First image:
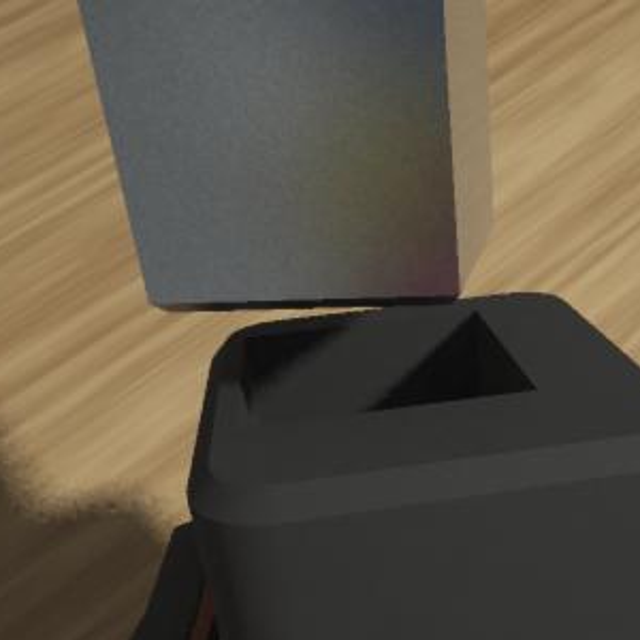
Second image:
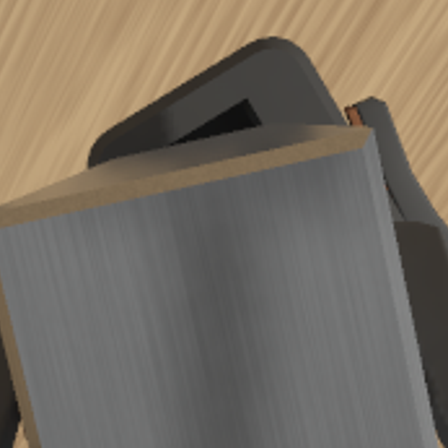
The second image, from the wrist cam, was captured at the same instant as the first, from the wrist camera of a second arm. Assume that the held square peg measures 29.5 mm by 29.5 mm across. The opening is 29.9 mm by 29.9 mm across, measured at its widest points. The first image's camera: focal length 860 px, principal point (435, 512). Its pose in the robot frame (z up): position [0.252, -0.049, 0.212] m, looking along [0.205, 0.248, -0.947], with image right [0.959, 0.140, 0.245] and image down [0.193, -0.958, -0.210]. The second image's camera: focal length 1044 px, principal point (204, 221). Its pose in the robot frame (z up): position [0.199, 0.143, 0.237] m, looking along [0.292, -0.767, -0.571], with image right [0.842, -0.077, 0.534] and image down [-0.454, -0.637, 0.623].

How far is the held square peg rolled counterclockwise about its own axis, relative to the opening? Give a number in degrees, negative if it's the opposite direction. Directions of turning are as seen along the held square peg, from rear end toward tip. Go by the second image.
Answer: -19

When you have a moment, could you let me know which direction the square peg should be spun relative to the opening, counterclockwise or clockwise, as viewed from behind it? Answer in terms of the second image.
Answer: Counterclockwise

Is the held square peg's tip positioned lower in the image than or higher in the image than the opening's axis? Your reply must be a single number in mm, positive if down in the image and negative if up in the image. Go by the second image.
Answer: +1.9

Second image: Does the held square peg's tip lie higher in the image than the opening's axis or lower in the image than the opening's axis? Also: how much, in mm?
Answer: lower, 1.9 mm

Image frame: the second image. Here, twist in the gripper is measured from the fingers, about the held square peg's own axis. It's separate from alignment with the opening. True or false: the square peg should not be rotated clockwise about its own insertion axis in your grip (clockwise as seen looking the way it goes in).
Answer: False
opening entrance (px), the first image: (374, 360)
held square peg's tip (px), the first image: (342, 271)
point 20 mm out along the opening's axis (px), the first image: (353, 172)
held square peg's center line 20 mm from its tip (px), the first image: (315, 59)
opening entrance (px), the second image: (219, 205)
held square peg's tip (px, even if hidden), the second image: (211, 220)
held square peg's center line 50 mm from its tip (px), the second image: (212, 256)
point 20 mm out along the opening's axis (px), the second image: (221, 215)
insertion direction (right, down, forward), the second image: [0.00, -0.10, 1.00]
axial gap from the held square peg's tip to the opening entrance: 10.4 mm
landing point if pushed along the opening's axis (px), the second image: (211, 215)
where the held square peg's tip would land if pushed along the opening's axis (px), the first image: (353, 365)
